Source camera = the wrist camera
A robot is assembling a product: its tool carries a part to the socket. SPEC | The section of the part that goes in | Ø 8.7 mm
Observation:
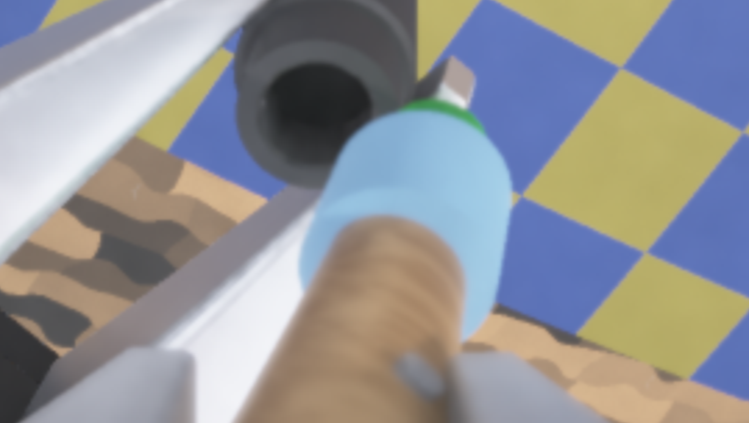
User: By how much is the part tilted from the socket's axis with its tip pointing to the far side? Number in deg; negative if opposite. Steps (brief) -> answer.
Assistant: If it were straight, the part would be seen about 24° from end-on
It's seen about 25° from end-on
Its rear end leans 25 - 24 = 1° to the far side, so its tip points to the near side
Answer: -1
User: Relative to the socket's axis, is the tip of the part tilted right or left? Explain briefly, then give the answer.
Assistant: Tip at (436, 144)
30 mm back along its center line: (380, 329)
If it were straight, that would be at (440, 329)
The difference has a component of 59.6 px left
At about 15.64 px/mm, that's 59.6 / 15.64 = 3.8 mm
Its rear end leans asin(3.8 / 30) = 7° that way, so its tip points right
Answer: Right
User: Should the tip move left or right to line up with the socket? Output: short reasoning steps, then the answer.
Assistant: Tip at (436, 144), socket at (317, 116)
Gap along the axis ≈ 5.3 mm
Pushed straight in, it lands at (435, 120)
Its miss has a component of 118.3 px right
Scale that way ≈ 11.59 px/mm
Offset = 118.3 / 11.59 = 10.2 mm
Answer: Left
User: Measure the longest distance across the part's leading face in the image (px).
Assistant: 99 px
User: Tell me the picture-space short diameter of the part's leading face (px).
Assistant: 88 px
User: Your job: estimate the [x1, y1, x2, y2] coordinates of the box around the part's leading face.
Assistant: [387, 99, 485, 188]
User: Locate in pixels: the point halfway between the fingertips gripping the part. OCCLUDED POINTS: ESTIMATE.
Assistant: (320, 394)
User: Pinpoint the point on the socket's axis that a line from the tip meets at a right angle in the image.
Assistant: (312, 141)
